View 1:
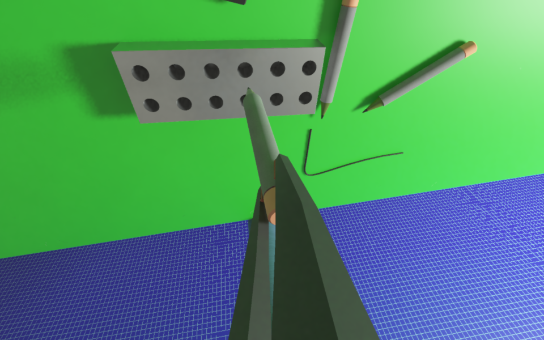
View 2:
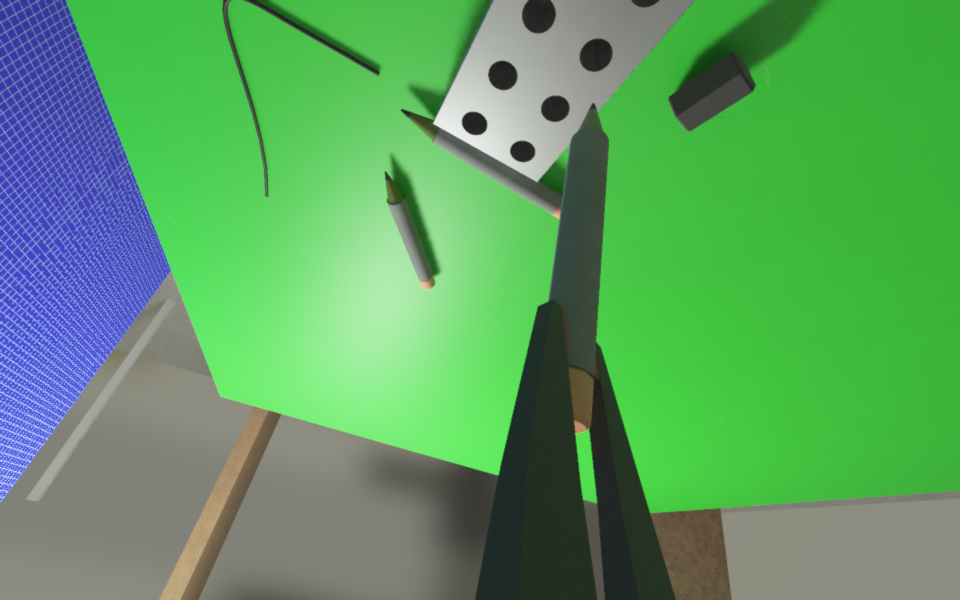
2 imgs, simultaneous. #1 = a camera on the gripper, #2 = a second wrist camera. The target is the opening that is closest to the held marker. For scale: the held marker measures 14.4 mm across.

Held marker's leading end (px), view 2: (593, 104)
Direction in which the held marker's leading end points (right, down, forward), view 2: [0.20, -0.83, 0.52]
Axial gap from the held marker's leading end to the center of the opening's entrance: 39.6 mm
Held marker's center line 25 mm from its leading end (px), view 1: (252, 102)
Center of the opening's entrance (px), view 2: (595, 55)
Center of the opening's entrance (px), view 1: (245, 70)
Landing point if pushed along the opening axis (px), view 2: (596, 55)
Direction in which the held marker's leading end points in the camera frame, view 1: [-0.19, -0.67, 0.71]
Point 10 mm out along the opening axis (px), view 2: (595, 66)
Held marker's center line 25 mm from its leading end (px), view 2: (589, 143)
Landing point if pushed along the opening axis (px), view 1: (245, 70)
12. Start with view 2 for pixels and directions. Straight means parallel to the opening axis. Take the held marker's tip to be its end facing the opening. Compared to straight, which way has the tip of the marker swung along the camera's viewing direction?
Toward the camera
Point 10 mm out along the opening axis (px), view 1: (245, 74)
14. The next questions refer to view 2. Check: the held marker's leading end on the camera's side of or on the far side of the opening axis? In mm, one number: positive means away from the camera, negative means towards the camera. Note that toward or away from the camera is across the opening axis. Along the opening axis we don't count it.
0.0
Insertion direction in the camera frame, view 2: [0.18, -0.82, 0.55]
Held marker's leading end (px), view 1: (248, 87)
